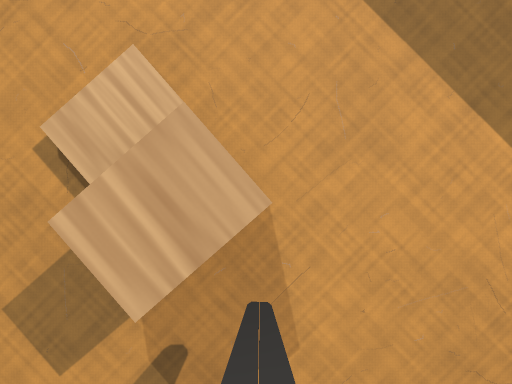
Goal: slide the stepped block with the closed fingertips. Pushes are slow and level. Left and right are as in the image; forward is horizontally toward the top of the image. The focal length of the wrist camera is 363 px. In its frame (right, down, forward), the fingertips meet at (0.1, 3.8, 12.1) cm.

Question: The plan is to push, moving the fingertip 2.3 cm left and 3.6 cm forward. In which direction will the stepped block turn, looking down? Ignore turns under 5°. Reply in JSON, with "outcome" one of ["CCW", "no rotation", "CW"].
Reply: {"outcome": "CCW"}
